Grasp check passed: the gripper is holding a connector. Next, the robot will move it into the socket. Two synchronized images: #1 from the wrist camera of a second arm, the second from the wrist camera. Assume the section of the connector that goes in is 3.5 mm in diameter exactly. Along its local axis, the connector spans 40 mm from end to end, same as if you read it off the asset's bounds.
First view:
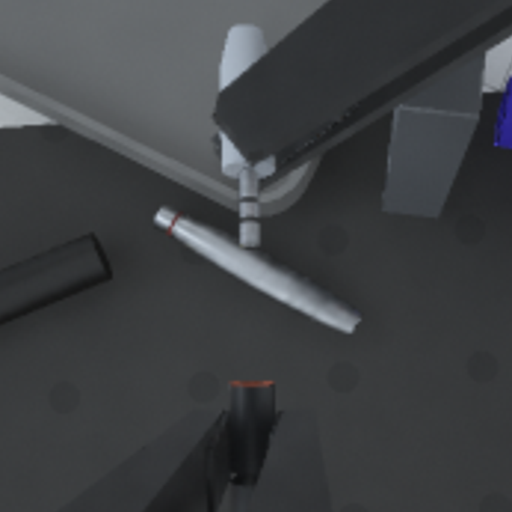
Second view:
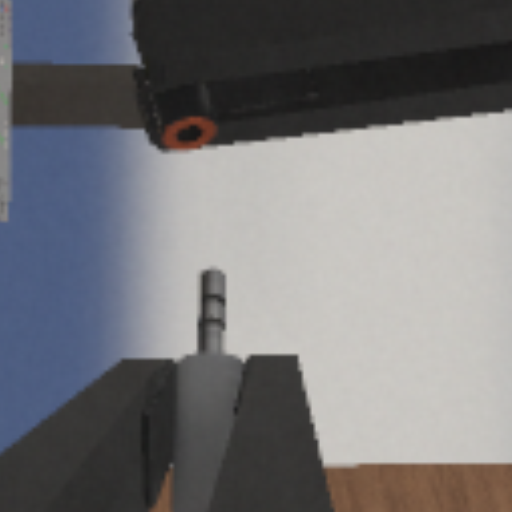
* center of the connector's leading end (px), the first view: (249, 248)
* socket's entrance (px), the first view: (252, 383)
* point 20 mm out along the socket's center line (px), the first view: (251, 266)
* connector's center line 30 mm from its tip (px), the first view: (246, 83)
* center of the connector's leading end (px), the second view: (212, 272)
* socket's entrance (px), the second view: (189, 134)
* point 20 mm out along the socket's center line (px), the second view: (219, 249)
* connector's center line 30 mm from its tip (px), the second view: (209, 485)
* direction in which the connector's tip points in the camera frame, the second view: [-0.02, -0.86, 0.51]
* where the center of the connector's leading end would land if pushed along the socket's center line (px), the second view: (177, 137)
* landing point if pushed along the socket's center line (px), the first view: (250, 382)
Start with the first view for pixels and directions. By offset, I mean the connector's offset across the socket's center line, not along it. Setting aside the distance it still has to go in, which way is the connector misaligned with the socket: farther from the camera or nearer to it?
Farther
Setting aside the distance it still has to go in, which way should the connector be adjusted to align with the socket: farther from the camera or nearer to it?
Nearer
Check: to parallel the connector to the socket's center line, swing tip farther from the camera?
yes
